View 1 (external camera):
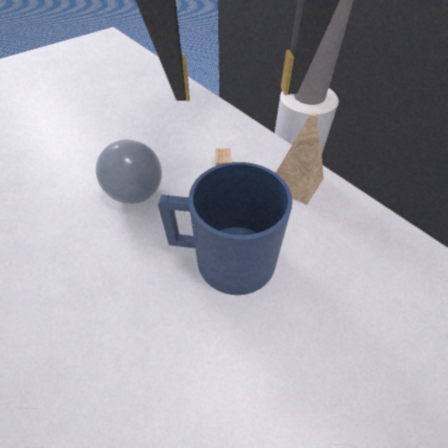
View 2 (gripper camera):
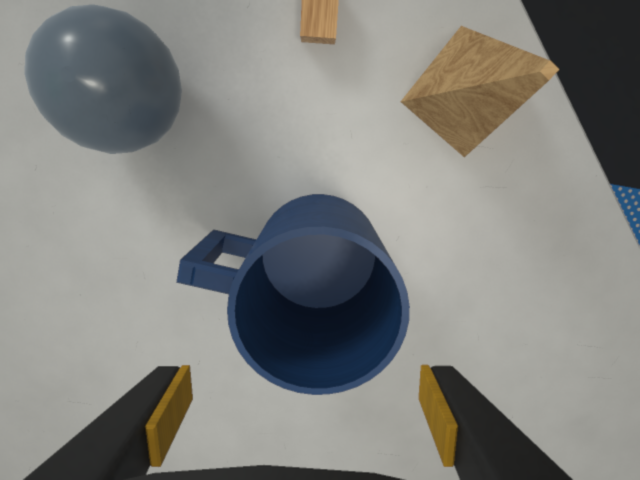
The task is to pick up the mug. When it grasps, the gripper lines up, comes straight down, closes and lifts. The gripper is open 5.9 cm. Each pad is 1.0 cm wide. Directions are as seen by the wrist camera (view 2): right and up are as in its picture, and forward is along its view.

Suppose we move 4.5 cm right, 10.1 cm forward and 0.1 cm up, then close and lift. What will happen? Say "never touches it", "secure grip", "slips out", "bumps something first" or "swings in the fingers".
secure grip

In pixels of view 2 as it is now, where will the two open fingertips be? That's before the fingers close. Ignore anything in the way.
(342, 309) and (458, 309)

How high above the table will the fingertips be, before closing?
7.5 cm

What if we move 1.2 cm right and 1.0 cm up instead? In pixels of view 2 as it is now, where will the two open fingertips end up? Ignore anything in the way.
(237, 343) and (464, 342)

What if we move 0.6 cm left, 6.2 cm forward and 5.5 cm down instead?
(223, 462) and (366, 461)
